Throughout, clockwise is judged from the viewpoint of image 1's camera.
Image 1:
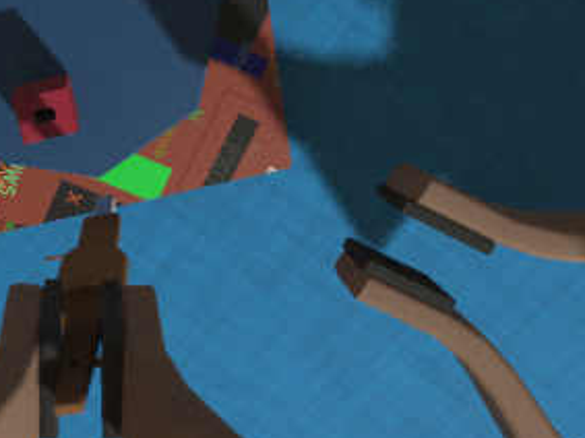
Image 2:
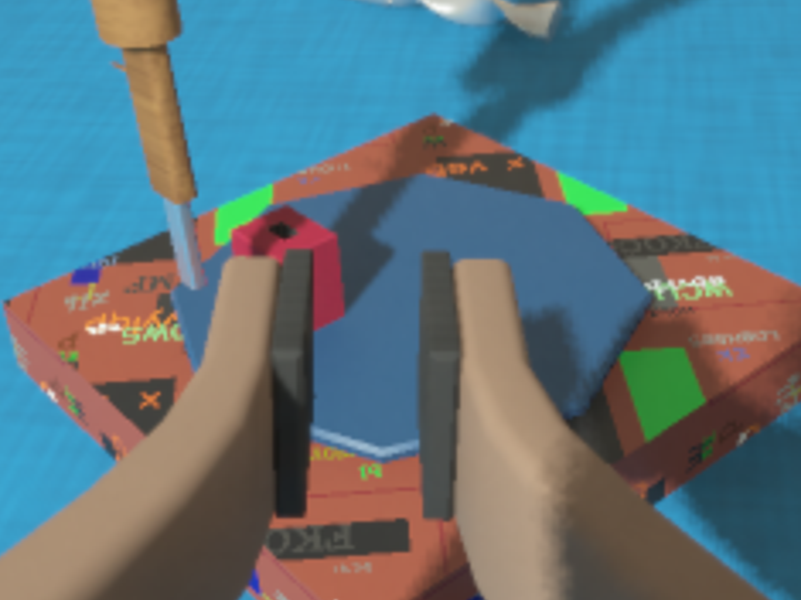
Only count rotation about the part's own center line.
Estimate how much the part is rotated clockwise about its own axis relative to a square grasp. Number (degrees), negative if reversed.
-12
